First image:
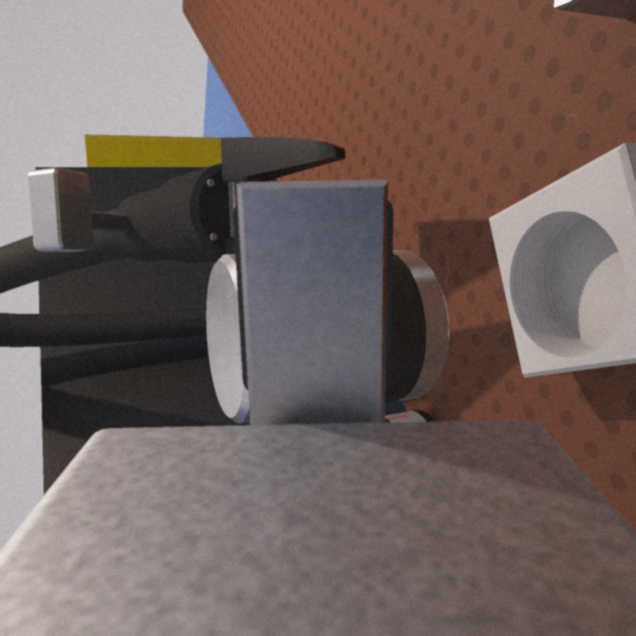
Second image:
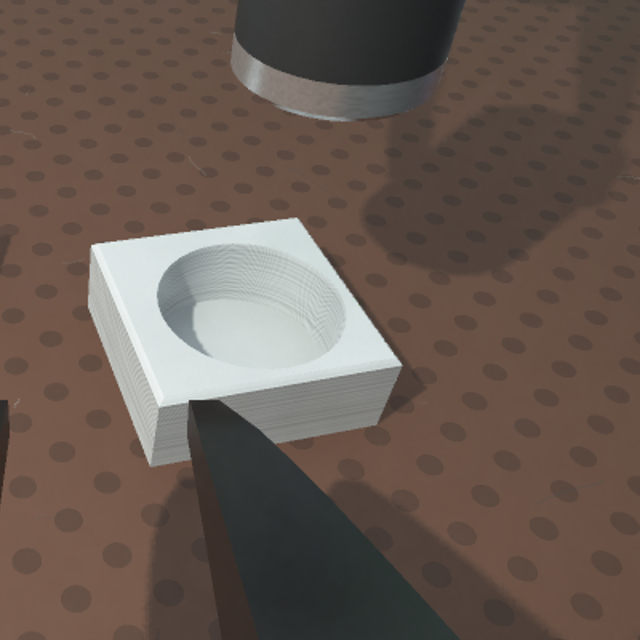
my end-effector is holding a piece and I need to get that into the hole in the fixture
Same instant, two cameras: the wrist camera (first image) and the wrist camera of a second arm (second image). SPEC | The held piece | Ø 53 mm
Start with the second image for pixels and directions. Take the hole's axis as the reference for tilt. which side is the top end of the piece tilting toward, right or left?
left

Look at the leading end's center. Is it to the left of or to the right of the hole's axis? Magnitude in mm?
Right, 6.7 mm

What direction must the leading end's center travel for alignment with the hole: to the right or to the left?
Left

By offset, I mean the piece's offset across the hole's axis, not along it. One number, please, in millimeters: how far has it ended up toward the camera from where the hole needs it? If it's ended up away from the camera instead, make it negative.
-5.3 mm

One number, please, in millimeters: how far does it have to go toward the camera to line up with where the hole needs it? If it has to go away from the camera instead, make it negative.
+5.3 mm
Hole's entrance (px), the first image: (560, 285)
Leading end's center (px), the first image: (408, 324)
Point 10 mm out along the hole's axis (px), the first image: (542, 287)
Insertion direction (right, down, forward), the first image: [0.92, -0.10, 0.38]
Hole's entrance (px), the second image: (251, 301)
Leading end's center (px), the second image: (331, 73)
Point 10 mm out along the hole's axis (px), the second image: (256, 277)
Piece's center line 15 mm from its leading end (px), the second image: (344, 16)
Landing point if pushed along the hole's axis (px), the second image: (274, 296)
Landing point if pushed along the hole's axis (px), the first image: (567, 304)

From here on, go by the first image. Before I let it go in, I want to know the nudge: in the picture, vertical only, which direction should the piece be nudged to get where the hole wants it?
Up

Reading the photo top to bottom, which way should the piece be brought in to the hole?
Toward the top

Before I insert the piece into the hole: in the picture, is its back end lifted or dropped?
Lifted
